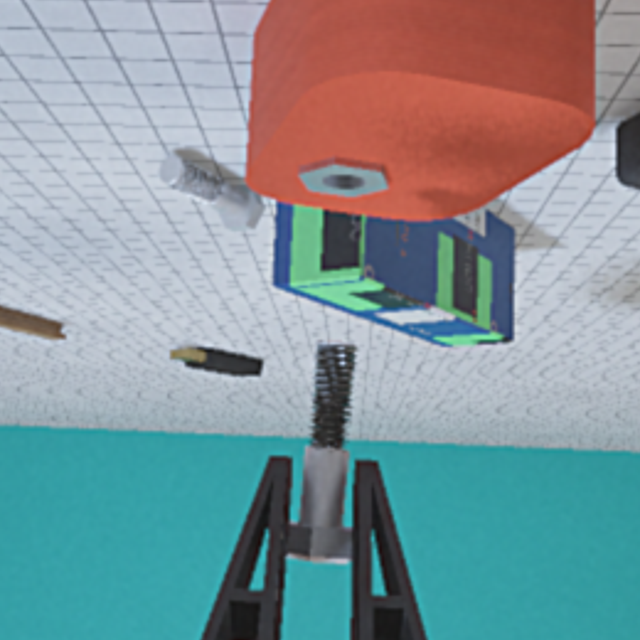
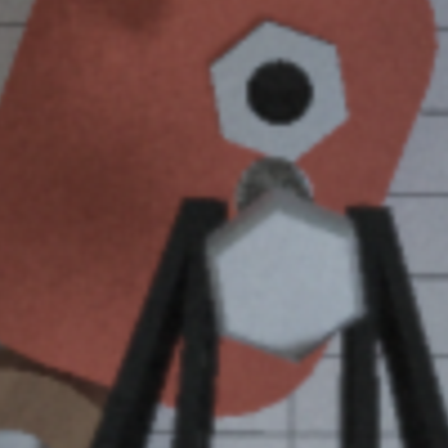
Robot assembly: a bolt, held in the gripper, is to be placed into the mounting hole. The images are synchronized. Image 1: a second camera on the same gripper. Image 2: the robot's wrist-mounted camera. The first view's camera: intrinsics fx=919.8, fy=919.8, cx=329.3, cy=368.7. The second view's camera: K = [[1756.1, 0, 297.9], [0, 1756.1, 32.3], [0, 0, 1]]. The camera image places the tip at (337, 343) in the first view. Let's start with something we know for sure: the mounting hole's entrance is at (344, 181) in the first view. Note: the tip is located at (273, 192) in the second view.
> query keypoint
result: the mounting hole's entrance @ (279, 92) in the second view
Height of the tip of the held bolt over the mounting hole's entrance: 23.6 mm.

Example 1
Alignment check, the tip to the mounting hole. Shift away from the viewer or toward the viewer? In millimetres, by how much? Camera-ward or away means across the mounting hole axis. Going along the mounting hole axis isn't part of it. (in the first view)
Away, 3.6 mm
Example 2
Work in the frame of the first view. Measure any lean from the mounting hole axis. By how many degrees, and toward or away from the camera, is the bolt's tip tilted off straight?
2 degrees, toward the camera.
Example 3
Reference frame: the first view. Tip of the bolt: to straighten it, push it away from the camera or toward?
Away
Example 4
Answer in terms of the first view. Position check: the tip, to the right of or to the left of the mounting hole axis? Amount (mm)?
0.0 mm
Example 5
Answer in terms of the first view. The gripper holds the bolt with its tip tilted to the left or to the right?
The tip is tilted to the right.
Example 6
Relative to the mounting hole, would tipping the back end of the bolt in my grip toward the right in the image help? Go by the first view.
Yes
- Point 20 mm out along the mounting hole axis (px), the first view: (337, 322)
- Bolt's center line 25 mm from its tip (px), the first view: (319, 533)
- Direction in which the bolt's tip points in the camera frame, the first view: [0.09, -0.99, 0.10]
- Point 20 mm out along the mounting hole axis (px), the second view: (275, 137)
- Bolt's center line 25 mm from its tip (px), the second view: (284, 272)
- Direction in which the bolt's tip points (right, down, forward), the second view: [-0.04, -0.12, 0.99]
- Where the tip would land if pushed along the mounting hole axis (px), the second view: (277, 131)
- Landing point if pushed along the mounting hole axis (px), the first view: (344, 172)
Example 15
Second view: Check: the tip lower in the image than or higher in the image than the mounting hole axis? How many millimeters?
Lower, 3.6 mm
